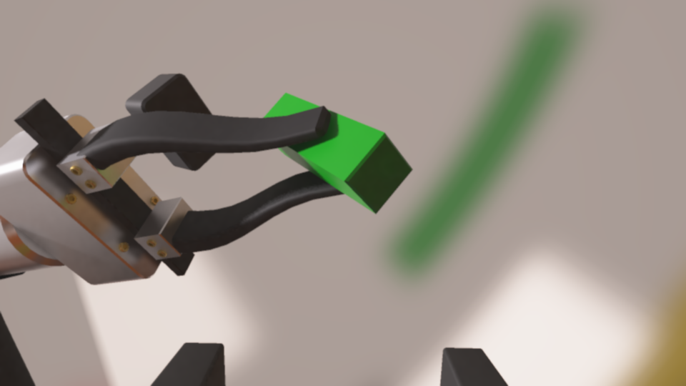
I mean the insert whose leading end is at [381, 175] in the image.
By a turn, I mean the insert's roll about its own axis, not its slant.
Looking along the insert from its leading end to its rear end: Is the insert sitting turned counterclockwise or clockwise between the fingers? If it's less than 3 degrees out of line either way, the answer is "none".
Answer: Counterclockwise
